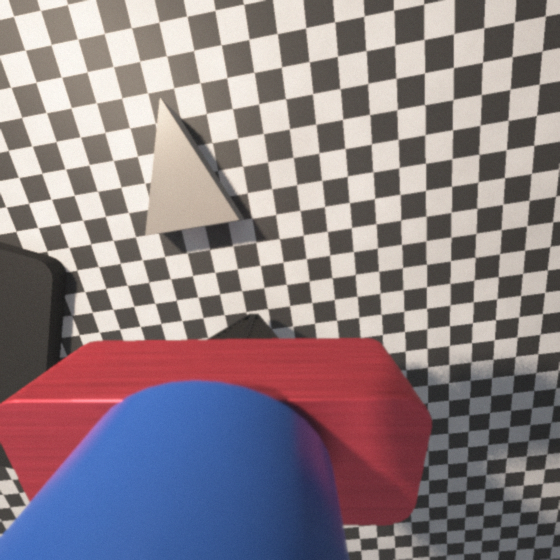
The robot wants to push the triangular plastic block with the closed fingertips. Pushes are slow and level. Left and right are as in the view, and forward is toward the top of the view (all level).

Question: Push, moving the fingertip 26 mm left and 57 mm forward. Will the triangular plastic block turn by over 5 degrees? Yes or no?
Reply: No
